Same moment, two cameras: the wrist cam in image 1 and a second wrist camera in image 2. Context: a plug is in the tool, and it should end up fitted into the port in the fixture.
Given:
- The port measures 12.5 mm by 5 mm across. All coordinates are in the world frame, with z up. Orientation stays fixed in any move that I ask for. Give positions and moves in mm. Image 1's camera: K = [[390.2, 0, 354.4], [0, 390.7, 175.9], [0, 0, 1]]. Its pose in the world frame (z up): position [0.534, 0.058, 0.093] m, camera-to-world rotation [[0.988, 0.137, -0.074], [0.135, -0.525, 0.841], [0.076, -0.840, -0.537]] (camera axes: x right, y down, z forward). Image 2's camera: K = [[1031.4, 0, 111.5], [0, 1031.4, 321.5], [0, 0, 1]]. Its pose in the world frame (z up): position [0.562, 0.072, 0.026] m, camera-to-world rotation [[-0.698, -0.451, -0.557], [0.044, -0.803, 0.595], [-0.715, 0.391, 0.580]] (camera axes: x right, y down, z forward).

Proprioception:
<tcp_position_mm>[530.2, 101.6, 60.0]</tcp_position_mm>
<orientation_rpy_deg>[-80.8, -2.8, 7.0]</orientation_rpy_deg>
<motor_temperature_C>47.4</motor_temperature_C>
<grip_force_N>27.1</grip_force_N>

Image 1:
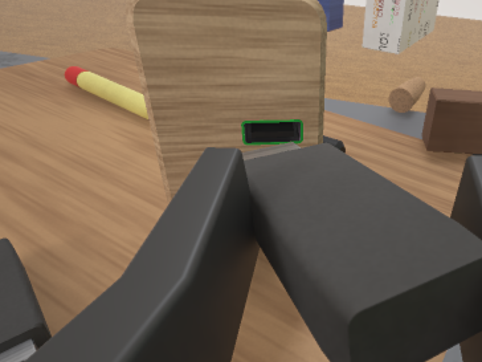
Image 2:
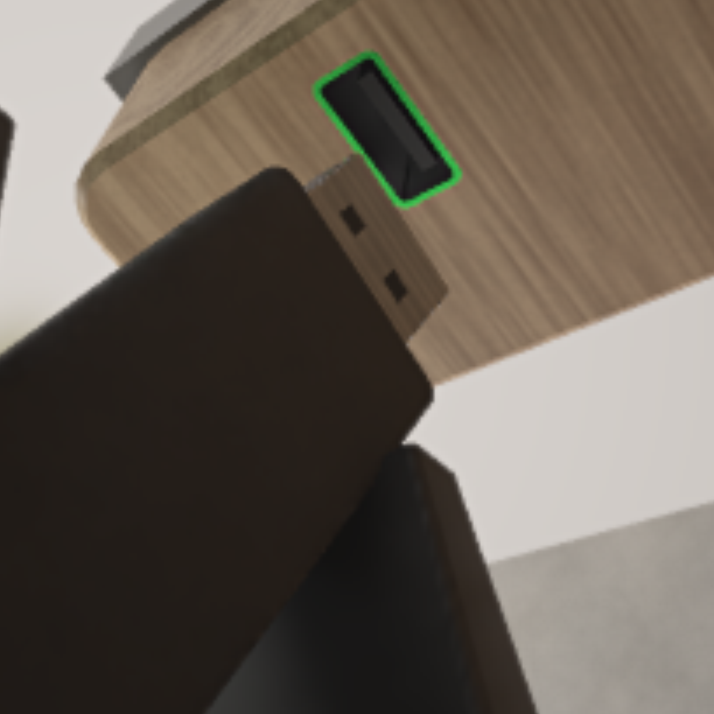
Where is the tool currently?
[530.2, 101.6, 60.0]
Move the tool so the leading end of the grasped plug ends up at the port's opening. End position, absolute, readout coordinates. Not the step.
[527.7, 113.7, 59.5]
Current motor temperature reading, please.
47.4 C
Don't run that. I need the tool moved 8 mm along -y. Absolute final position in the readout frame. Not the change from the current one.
[530.2, 93.6, 60.0]
